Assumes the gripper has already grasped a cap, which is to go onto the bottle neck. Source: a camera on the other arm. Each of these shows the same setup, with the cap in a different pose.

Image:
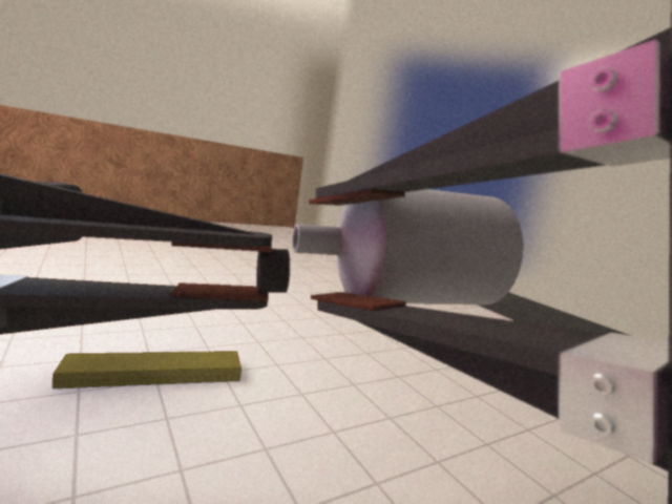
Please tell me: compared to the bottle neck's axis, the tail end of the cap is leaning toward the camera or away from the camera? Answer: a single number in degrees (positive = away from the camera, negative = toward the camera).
2
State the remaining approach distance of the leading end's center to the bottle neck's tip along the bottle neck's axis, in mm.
0.6 mm

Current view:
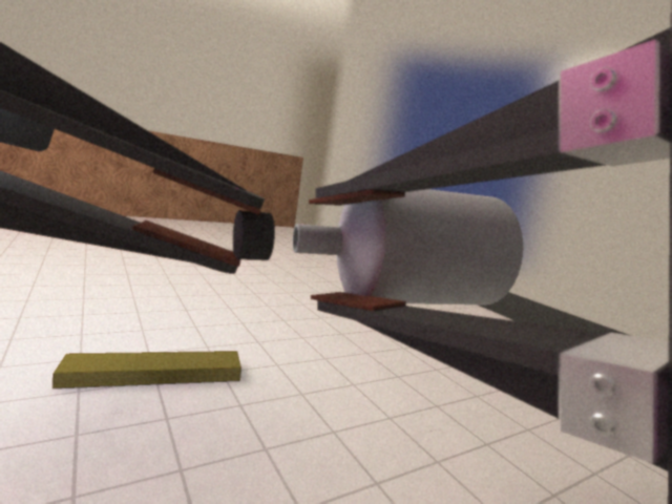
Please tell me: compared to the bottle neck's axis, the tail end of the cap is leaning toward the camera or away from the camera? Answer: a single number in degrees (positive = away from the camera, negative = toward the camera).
-7
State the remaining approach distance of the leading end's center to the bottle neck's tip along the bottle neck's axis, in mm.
11.8 mm

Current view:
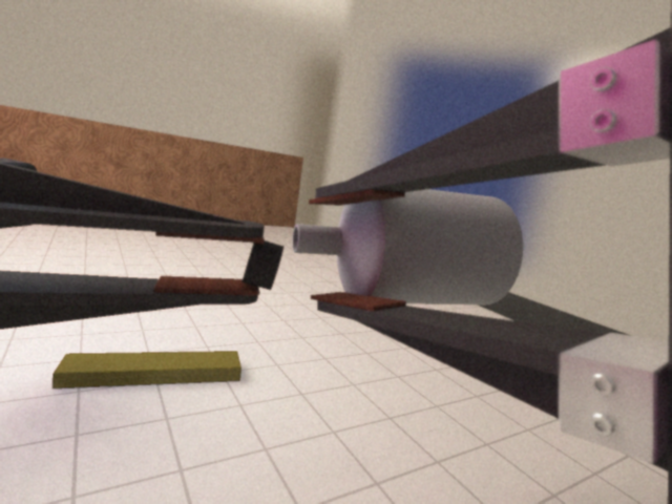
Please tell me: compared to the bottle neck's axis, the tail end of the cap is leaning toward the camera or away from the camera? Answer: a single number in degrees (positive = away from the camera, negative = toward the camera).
8
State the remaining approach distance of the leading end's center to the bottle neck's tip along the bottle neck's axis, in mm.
6.3 mm

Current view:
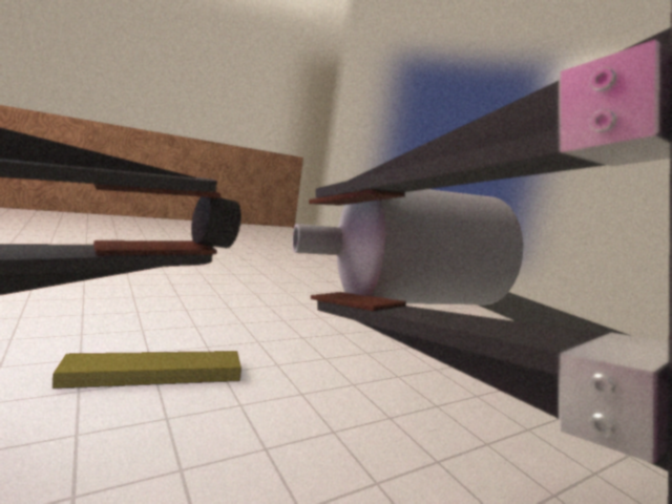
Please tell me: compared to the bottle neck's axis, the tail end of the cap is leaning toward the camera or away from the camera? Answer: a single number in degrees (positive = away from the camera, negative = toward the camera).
-19
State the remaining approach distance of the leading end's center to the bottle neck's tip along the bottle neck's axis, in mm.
27.1 mm

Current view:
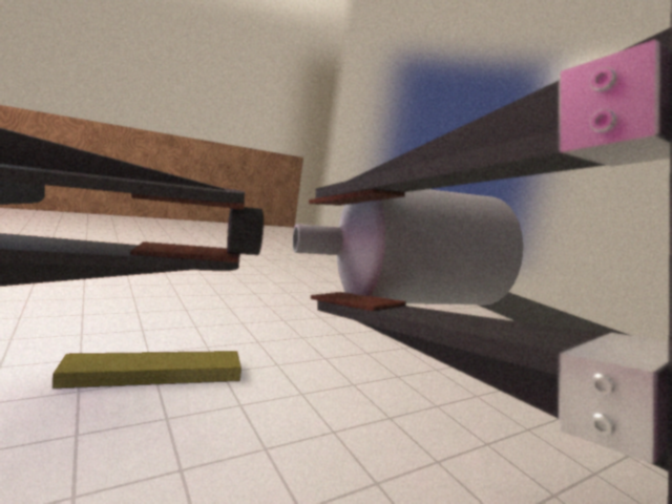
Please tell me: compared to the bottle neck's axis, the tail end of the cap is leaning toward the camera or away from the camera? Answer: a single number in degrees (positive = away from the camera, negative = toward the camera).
-1
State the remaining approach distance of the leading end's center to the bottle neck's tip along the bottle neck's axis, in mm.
14.7 mm

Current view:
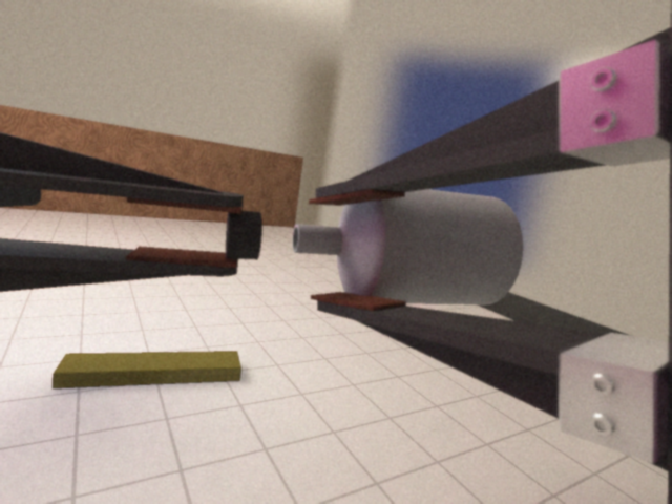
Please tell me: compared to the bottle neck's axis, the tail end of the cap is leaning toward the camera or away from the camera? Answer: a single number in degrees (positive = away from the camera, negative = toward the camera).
0
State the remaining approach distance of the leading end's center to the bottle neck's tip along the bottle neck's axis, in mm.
15.6 mm

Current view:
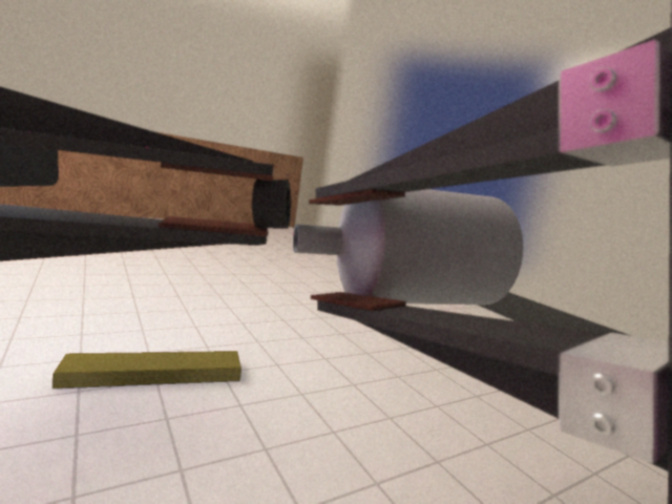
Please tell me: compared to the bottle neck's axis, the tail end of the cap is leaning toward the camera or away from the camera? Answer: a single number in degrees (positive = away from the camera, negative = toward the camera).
19
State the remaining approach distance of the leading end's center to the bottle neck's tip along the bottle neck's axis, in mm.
5.2 mm

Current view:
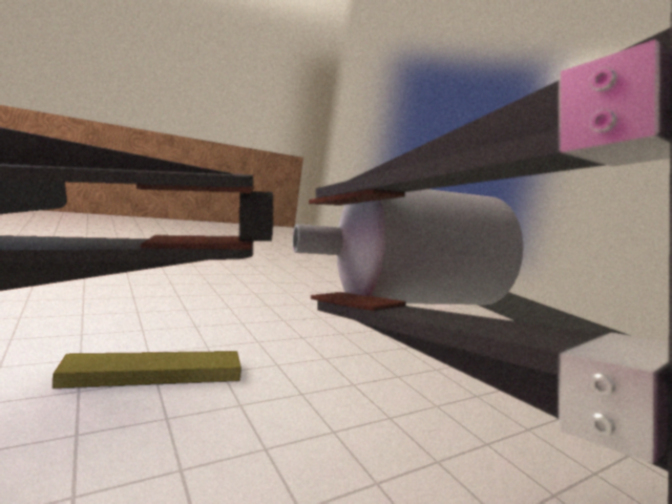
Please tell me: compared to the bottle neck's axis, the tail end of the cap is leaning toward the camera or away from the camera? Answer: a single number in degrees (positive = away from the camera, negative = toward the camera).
6
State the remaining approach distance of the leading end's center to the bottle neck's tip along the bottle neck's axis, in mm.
11.6 mm
